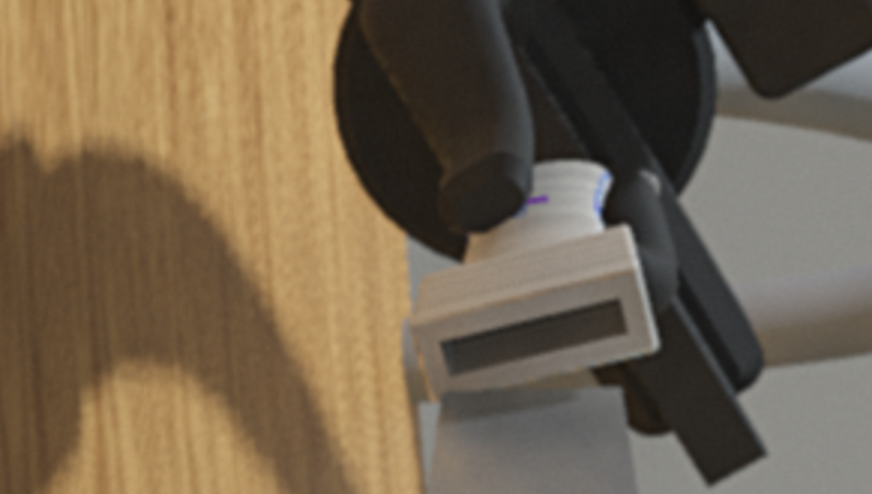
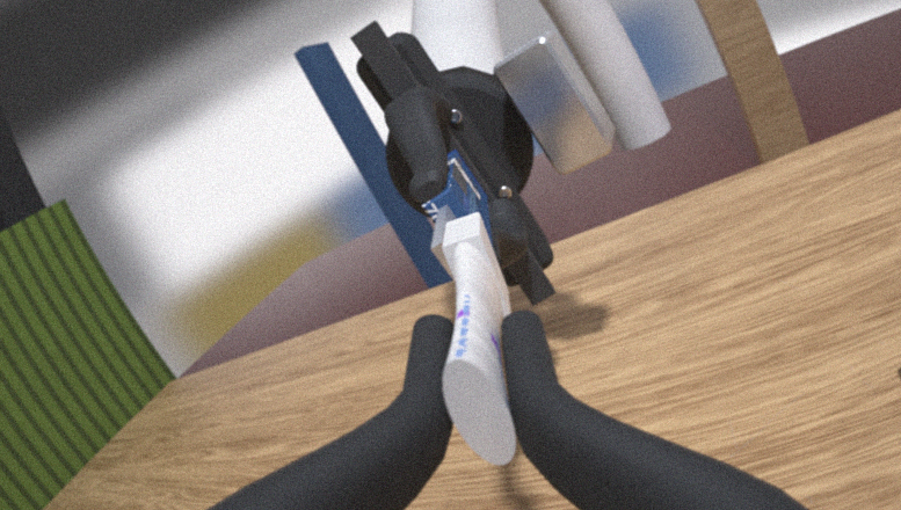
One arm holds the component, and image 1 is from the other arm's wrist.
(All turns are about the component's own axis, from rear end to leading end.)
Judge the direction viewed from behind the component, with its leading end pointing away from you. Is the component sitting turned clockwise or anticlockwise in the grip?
anticlockwise
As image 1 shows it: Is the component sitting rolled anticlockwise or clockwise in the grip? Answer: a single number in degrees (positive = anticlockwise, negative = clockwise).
-17
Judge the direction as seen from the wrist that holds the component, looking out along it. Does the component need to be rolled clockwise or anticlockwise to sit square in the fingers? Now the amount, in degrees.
17 degrees clockwise
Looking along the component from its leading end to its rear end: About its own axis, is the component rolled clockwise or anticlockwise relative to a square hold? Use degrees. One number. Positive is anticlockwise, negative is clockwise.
-17
